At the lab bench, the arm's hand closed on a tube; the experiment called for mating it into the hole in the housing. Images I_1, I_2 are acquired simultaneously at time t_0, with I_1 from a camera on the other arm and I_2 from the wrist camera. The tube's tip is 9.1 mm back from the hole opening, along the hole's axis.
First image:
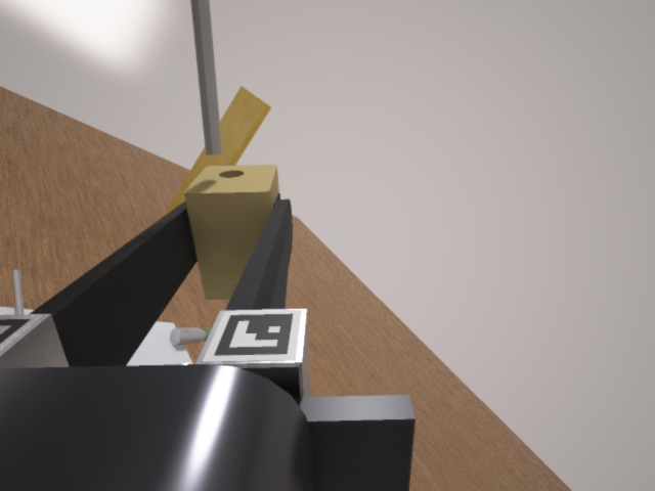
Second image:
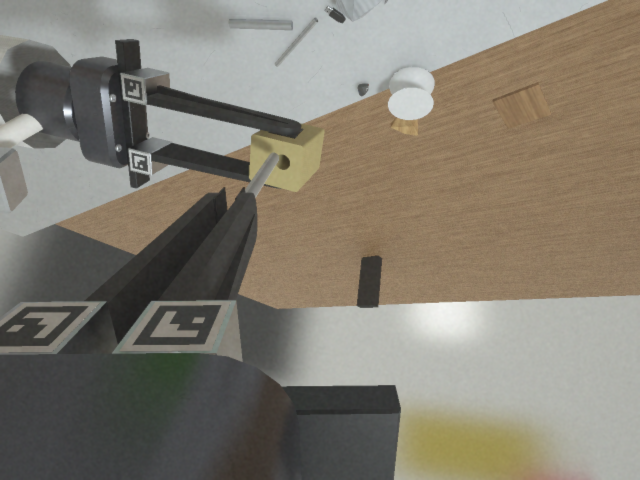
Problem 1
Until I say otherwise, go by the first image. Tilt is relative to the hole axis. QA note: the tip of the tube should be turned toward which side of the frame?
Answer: Right
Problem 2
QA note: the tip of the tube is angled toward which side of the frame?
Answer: Left
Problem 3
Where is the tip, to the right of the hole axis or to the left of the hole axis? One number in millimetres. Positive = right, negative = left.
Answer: -5.7
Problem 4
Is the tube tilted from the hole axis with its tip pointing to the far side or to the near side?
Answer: near side
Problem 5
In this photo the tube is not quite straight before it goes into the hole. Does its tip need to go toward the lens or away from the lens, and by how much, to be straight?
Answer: Away from the lens, 9°
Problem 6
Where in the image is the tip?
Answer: (214, 154)
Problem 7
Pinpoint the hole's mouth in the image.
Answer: (231, 173)
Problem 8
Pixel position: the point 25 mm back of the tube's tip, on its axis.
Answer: (208, 87)
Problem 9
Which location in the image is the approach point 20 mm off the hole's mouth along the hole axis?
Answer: (224, 125)
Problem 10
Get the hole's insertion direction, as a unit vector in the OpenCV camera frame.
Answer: [0.01, 0.89, 0.46]
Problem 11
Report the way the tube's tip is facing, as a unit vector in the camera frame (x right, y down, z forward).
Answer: [0.00, 0.95, 0.30]
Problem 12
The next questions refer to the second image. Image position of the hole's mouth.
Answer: (282, 162)
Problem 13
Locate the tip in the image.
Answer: (274, 157)
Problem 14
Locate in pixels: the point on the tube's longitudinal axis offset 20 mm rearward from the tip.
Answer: (266, 169)
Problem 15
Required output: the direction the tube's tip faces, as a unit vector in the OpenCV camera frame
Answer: [0.11, -0.52, 0.85]
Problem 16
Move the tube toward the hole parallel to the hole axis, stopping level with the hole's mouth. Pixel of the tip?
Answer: (279, 153)
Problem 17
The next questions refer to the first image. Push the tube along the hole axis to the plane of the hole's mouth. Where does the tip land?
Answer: (217, 176)
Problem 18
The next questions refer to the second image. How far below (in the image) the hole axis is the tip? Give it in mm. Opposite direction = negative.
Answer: -5.6
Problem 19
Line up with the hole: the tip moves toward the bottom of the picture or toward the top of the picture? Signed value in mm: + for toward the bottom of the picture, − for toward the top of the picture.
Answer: 5.6
